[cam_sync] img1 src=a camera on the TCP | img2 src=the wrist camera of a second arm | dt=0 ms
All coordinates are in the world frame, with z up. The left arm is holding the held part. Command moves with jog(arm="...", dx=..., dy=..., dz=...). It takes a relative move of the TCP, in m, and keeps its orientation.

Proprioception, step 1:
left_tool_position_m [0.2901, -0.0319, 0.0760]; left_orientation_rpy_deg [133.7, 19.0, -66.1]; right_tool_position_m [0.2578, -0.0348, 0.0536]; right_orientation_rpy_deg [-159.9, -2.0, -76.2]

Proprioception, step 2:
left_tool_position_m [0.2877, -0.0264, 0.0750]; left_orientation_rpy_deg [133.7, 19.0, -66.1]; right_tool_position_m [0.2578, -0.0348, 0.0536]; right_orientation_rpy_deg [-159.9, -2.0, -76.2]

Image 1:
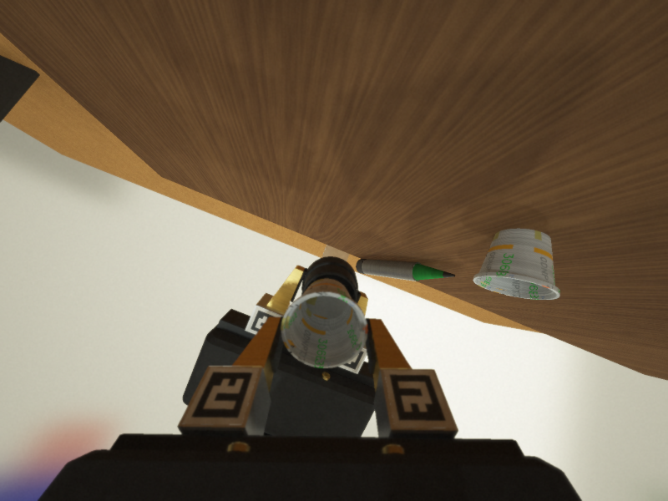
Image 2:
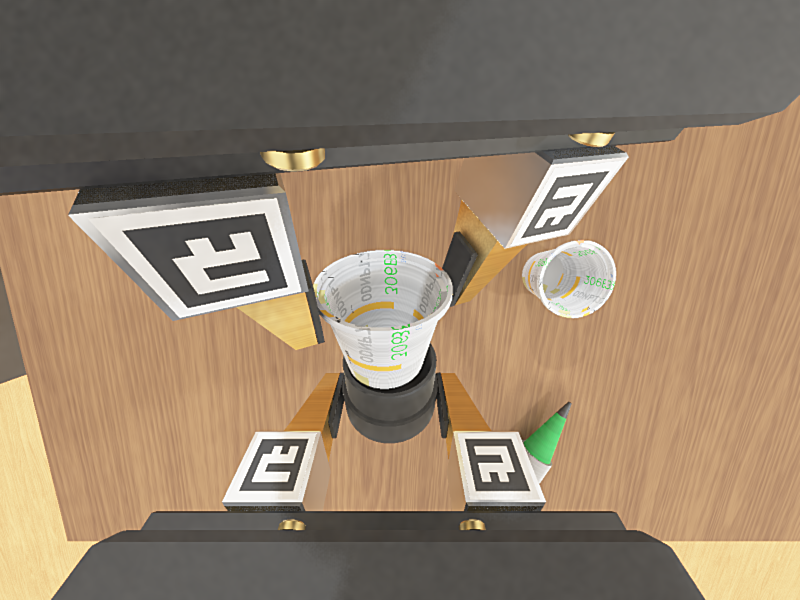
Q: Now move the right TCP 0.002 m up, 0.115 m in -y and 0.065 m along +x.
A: jog(arm="right", dx=0.0650, dy=-0.1150, dz=0.0020)
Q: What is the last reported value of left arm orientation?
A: [133.7, 19.0, -66.1]
